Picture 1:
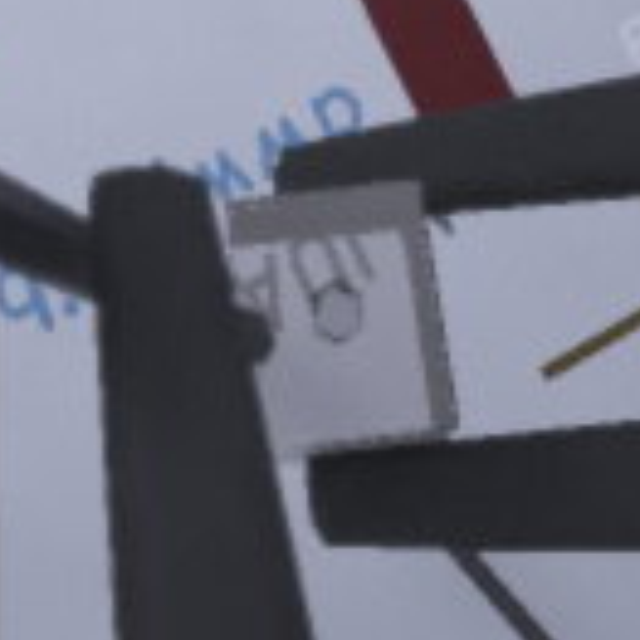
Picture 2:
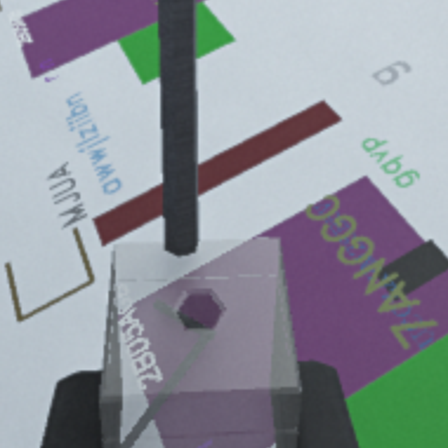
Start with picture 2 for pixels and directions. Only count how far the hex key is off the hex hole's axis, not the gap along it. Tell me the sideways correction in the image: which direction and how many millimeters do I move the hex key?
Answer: Right, 1.8 mm
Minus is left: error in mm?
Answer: -1.8 mm
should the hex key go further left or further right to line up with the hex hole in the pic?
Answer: further right
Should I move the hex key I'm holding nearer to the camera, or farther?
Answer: I should move it nearer.
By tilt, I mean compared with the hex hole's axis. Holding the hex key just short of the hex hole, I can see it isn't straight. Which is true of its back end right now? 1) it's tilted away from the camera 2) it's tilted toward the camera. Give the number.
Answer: 1
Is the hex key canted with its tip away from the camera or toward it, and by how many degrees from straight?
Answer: Tip toward the camera, 10°
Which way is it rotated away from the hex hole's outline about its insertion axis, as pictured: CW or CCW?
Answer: CCW
